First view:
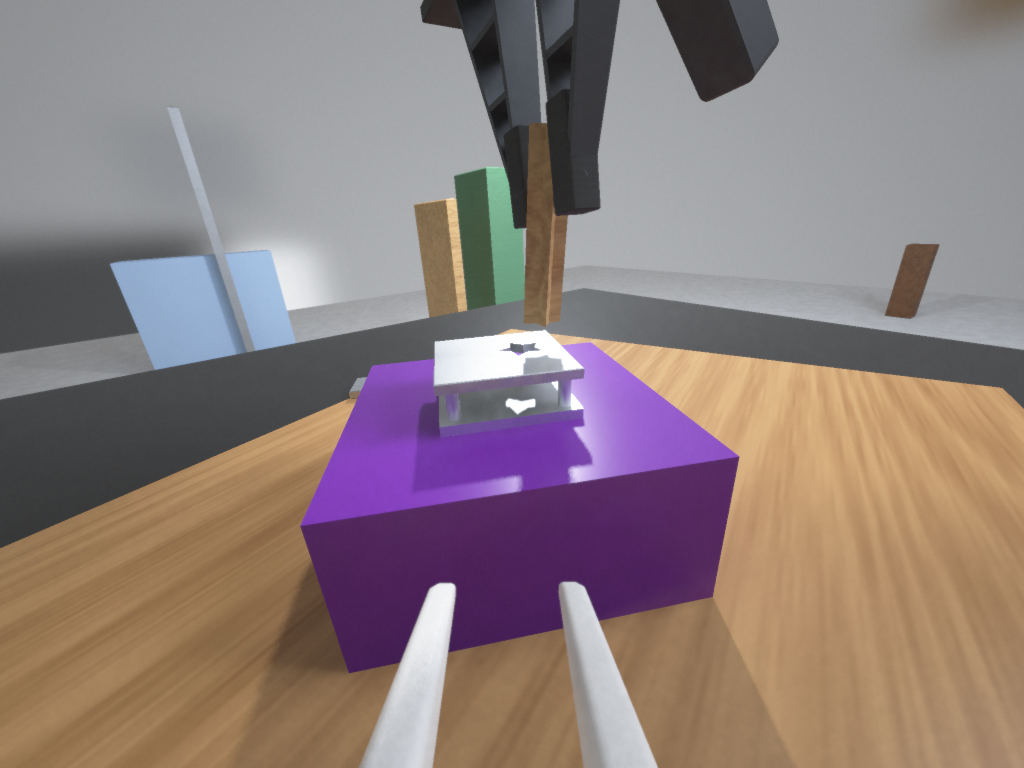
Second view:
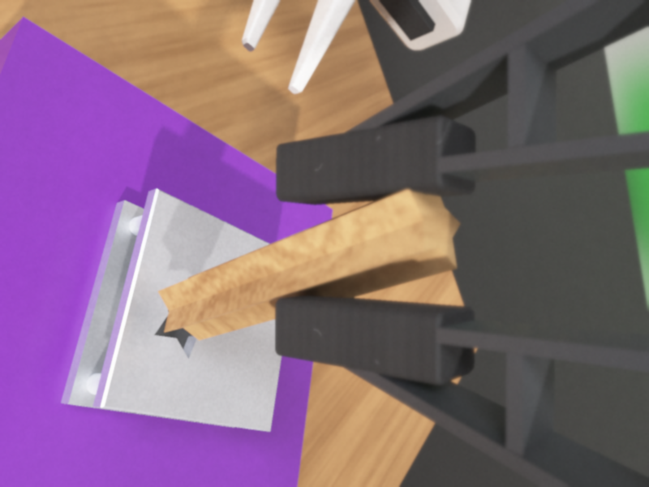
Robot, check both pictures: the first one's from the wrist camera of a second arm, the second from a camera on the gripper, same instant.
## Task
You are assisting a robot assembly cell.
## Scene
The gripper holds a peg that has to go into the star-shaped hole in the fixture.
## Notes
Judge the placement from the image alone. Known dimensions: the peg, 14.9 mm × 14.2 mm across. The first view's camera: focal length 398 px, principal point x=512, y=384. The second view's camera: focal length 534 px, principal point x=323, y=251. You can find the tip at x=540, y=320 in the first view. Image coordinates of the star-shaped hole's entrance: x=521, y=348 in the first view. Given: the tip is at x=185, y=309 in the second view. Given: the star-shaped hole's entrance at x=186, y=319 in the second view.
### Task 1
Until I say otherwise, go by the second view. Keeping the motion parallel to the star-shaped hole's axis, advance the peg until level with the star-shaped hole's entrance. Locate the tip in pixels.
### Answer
x=158, y=312
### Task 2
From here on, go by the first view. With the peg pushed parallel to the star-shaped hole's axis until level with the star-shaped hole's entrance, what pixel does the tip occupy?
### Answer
x=541, y=346
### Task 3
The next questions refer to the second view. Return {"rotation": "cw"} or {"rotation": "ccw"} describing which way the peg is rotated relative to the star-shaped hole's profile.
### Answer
{"rotation": "ccw"}
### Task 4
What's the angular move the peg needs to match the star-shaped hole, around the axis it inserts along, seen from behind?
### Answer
20 degrees clockwise
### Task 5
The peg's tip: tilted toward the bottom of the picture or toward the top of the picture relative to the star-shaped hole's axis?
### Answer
Down
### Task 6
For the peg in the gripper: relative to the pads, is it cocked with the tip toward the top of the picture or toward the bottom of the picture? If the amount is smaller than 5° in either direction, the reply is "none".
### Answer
Down
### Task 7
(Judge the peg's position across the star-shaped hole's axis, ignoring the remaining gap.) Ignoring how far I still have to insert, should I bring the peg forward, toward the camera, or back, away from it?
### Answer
I should bring it back.
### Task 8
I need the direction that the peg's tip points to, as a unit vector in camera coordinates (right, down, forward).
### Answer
[-0.74, 0.27, 0.62]
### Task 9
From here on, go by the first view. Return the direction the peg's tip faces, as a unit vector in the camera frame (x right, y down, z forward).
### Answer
[-0.01, 0.87, 0.49]
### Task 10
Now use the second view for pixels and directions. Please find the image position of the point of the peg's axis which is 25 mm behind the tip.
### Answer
x=257, y=284
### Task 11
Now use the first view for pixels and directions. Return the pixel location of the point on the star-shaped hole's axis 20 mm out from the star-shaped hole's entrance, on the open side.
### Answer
x=519, y=299
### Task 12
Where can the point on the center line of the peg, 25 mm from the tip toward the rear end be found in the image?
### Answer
x=543, y=256
